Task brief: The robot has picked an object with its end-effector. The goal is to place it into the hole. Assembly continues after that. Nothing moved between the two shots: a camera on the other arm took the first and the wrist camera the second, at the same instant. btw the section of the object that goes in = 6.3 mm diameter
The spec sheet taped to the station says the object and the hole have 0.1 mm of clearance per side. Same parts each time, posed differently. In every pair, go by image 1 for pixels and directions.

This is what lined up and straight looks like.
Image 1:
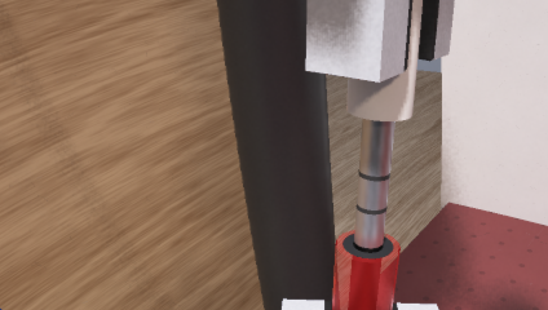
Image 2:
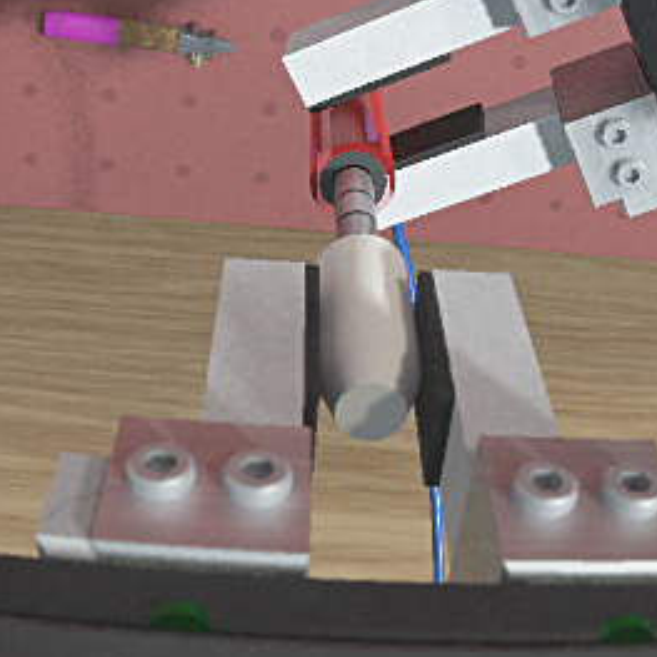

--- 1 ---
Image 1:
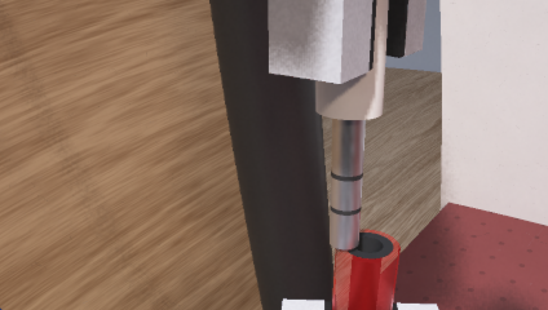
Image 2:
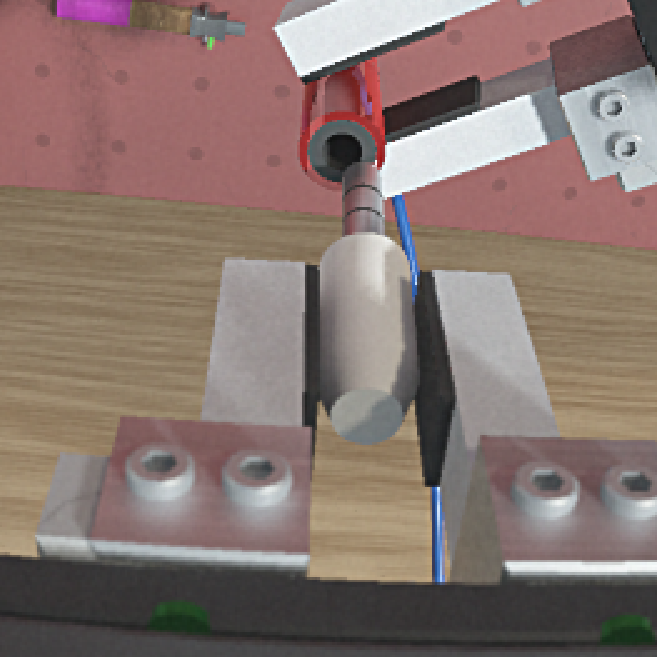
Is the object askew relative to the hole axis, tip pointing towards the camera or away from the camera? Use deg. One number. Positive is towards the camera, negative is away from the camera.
1
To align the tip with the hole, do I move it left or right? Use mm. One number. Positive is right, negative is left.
5.2
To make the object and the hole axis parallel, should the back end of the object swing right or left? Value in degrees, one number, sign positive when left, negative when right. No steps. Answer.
-1
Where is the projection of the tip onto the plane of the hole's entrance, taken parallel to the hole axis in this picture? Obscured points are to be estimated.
(343, 246)

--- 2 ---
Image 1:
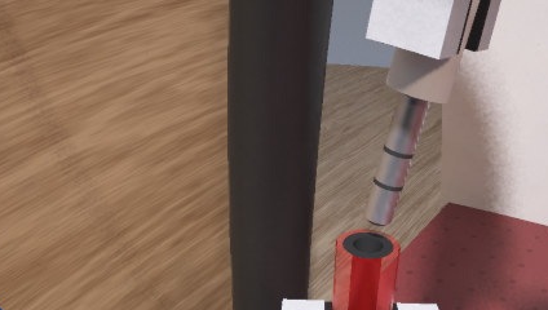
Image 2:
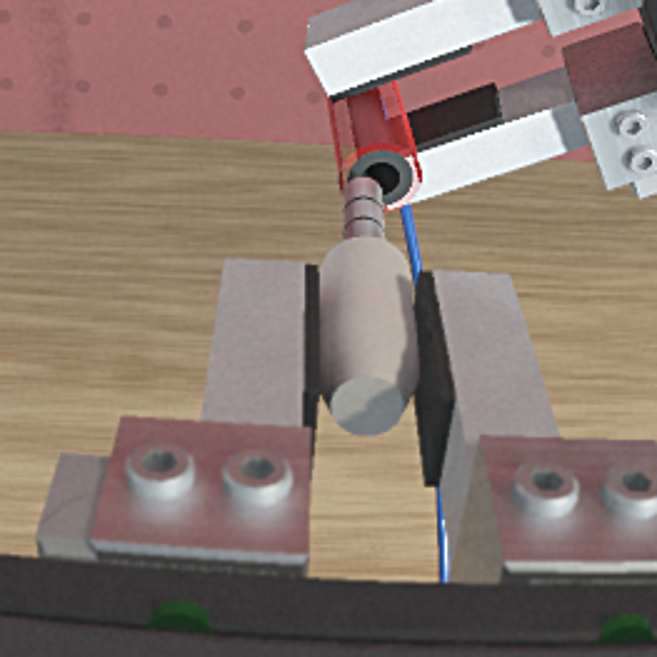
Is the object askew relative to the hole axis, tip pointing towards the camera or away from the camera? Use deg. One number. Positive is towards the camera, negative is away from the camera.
2
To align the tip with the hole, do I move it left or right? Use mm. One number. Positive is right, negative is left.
-1.3
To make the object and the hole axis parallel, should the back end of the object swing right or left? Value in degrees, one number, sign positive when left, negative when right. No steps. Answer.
11
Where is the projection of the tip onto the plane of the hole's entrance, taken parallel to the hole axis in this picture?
(374, 238)

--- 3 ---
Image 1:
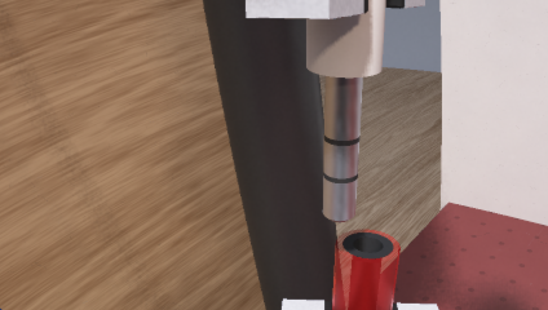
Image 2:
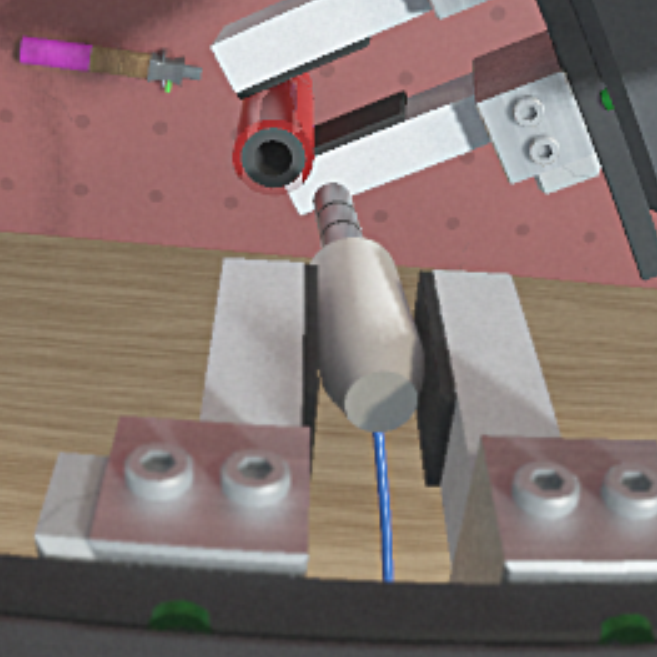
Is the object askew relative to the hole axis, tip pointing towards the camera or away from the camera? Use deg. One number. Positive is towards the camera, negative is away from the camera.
-4
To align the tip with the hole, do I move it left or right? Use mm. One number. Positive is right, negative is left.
6.4
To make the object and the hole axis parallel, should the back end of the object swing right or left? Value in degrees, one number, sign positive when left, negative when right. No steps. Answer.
-1
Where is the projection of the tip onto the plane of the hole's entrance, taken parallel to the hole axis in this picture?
(336, 262)
